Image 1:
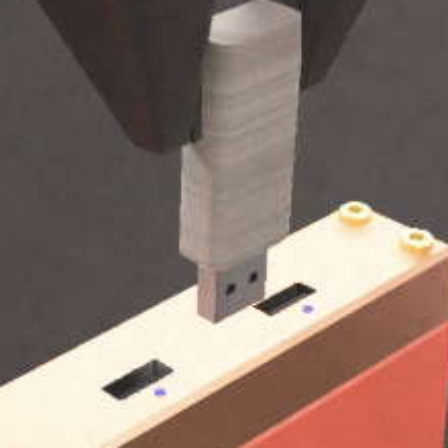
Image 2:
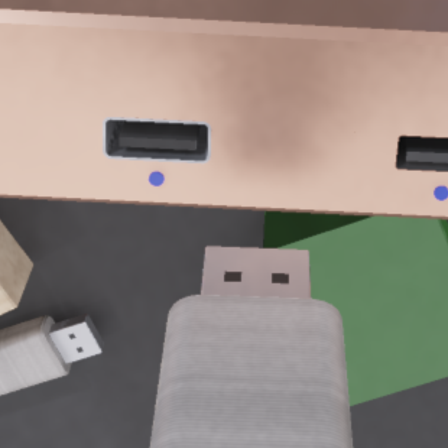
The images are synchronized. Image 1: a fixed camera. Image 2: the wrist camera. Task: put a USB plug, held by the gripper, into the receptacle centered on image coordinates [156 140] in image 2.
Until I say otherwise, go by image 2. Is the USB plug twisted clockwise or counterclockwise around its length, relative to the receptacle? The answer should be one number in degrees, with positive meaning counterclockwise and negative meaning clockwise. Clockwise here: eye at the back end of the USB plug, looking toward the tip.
0

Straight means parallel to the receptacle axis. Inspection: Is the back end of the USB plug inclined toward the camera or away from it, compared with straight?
The back end is inclined 2° away from the camera.

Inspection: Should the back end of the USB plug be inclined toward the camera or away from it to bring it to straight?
The back end should be inclined 2° toward the camera.

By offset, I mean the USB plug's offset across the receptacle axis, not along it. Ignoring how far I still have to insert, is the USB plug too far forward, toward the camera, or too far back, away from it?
It's too far back.

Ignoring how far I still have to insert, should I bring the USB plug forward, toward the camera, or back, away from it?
I should bring it forward.
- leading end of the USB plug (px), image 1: (230, 306)
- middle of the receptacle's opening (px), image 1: (138, 379)
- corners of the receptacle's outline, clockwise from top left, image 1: (99, 389), (155, 358), (176, 370), (120, 401)
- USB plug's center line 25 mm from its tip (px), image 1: (237, 172)
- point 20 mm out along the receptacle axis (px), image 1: (134, 278)
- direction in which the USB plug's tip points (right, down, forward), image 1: [0.01, 0.82, 0.57]
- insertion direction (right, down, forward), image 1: [0.05, 0.83, 0.56]
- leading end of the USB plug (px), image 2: (256, 262)
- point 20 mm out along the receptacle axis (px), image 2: (134, 229)
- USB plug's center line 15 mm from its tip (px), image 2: (254, 350)
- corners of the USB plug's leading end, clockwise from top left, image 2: (205, 244), (309, 248), (306, 280), (204, 276)
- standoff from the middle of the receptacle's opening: 12.5 mm
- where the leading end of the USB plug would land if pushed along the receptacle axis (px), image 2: (259, 205)
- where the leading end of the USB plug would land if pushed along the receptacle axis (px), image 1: (230, 369)
